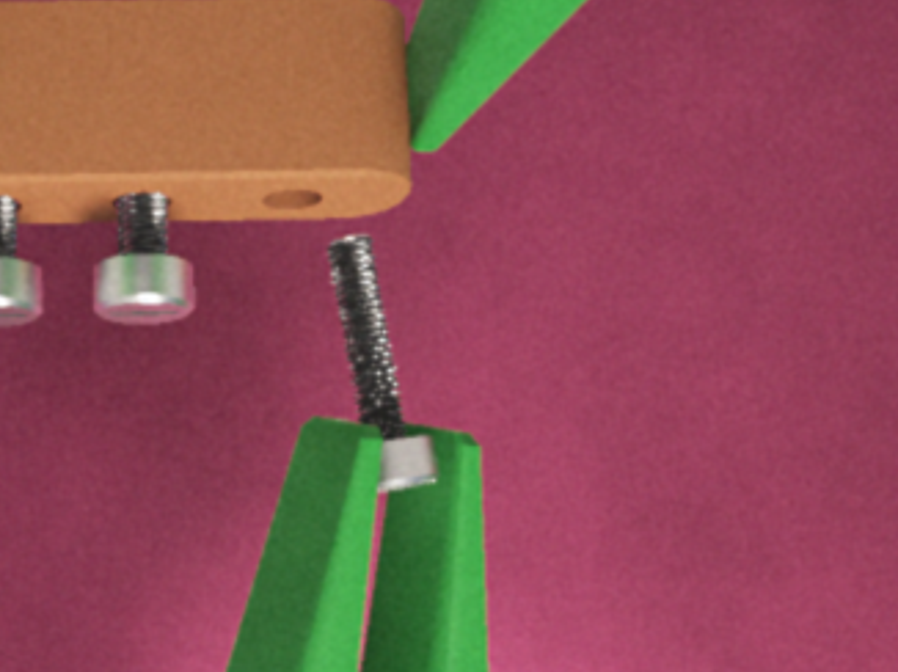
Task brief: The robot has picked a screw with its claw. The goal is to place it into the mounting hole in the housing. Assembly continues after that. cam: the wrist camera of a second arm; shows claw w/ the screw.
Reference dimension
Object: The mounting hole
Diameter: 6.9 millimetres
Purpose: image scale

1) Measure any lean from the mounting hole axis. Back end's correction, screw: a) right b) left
b
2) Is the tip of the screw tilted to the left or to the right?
The tip is tilted to the left.
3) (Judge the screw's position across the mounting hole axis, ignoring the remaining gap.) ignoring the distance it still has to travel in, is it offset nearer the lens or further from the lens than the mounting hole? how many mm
further from the lens, 12.9 mm
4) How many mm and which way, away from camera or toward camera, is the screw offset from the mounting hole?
12.9 mm away from the camera.
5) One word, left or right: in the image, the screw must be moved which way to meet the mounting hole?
left
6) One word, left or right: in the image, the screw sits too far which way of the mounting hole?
right
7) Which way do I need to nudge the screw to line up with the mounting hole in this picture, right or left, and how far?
Left, 6.5 mm
